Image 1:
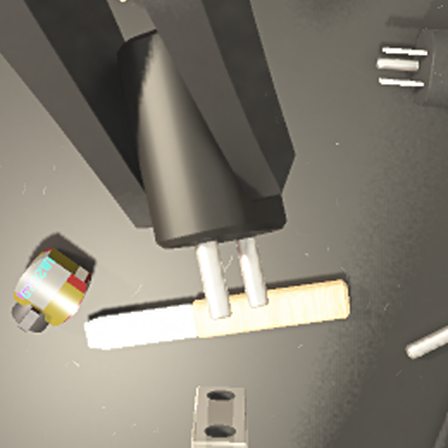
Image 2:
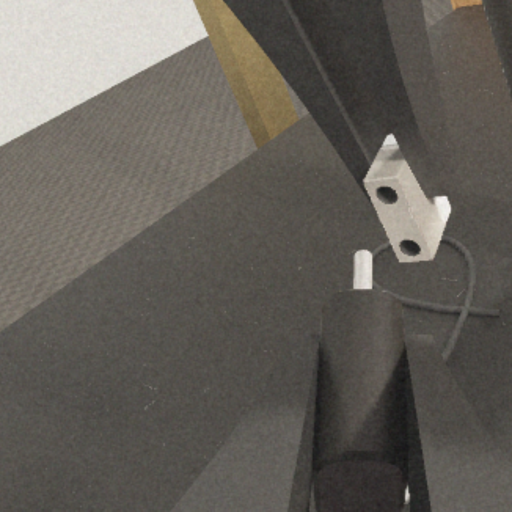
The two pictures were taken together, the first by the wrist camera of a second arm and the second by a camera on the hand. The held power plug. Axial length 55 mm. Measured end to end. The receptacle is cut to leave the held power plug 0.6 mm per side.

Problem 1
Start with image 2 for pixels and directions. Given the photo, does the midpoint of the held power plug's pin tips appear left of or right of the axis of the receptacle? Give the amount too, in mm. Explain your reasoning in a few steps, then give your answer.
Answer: Tip at [362, 277], receptacle at [398, 222]
Gap along the axis ≈ 21.6 mm
Pushed straight in, it lands at [387, 224]
Its miss has a component of 9.8 px left
Scale that way ≈ 3.59 px/mm
Offset = 9.8 / 3.59 = 2.7 mm
So: left, 2.7 mm
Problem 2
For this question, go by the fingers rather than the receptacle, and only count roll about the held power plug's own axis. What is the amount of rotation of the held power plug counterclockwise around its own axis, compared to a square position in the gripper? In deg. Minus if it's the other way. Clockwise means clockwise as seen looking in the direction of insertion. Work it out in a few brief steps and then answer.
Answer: Across its tip, its midline runs from [354, 277] to [371, 277]
Square in the fingers, that would run from [354, 277] to [371, 277]
So it's rolled about 0°
So: 0
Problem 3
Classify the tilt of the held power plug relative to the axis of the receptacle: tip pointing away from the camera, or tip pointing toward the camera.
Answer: toward
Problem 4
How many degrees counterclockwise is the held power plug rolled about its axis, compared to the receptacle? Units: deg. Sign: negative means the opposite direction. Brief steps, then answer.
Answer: Across its tip, its midline runs from [354, 277] to [371, 277]
Matched to the receptacle, that would run from [355, 279] to [370, 275]
So it's rolled about 24° clockwise
So: -24
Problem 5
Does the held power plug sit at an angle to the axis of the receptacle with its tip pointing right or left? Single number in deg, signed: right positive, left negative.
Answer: -19
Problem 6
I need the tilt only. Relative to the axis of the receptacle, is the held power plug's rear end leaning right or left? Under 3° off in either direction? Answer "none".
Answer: right
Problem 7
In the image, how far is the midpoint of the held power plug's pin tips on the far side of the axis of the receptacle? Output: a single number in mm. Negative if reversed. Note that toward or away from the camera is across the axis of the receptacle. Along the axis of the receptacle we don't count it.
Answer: 2.5
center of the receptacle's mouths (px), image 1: [220, 412]
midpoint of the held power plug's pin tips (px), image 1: [241, 312]
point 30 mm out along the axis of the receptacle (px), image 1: [224, 271]
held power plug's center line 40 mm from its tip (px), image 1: [201, 119]
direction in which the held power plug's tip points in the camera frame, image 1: [0.20, 0.98, 0.00]
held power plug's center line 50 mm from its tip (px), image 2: [360, 472]
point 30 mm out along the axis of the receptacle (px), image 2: [365, 299]
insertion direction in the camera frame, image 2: [0.28, -0.56, 0.78]
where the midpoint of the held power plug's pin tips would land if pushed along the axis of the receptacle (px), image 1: [238, 412]
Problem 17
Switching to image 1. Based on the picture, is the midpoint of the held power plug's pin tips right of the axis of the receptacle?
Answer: yes
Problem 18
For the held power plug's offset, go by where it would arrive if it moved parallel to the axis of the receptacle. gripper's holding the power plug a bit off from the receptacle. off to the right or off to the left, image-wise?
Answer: to the right
